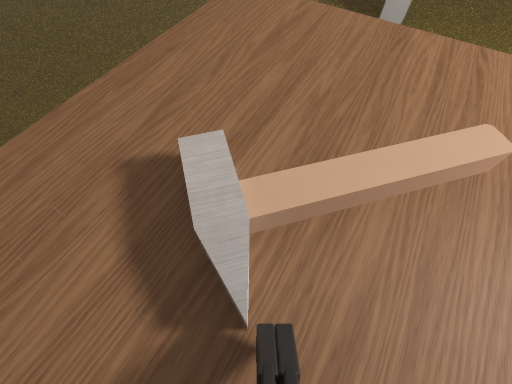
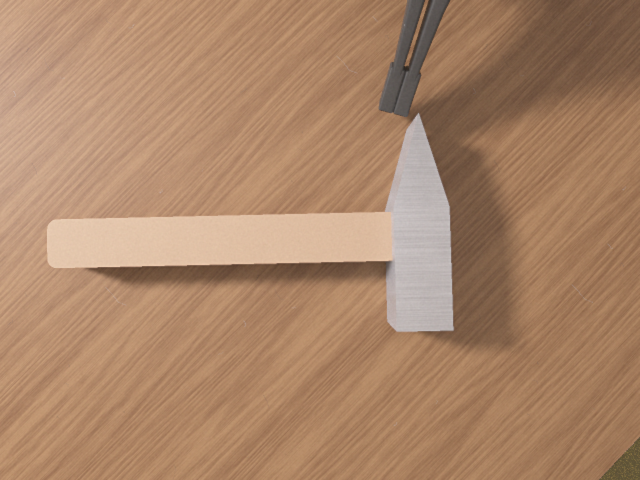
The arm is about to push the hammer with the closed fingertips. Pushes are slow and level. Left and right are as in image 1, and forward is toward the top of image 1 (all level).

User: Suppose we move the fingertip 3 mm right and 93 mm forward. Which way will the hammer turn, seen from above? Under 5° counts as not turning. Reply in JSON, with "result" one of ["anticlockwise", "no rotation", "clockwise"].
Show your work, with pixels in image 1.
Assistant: The push goes from (273, 336) to (273, 170).
In image 1, it goes mostly up.
The center of mass is at (234, 201).
The push's line passes right of the center of mass.
Pushing up, right of the center of mass, turns it counterclockwise.
Answer: {"result": "anticlockwise"}

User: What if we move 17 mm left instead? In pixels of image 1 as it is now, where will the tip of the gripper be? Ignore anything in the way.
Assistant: (237, 336)

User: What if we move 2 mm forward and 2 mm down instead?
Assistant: (273, 331)

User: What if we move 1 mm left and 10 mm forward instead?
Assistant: (270, 312)

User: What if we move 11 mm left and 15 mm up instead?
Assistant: (250, 333)

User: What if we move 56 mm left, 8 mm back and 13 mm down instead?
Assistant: (155, 355)
